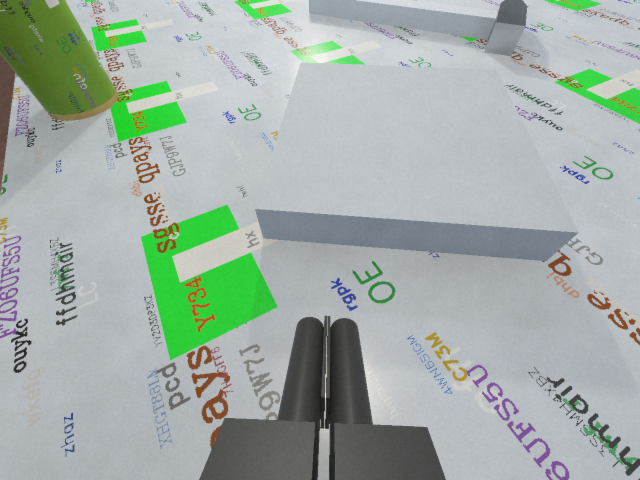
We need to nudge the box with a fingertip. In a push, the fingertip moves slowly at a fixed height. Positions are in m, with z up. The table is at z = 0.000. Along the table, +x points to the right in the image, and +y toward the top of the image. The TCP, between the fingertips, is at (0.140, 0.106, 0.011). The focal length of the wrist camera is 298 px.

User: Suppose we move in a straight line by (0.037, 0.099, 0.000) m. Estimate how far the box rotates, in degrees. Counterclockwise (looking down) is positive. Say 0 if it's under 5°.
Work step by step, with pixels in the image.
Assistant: The push goes from (327, 327) to (386, 166).
In the image, it goes mostly up.
The center of mass is at (397, 140).
The push's line passes through the center of mass.
Pushing up, through the center of mass, slides it with almost no turn.
Answer: 0

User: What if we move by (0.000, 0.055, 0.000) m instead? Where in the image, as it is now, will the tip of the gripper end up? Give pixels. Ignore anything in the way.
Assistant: (325, 223)

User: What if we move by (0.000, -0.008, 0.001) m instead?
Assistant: (327, 346)
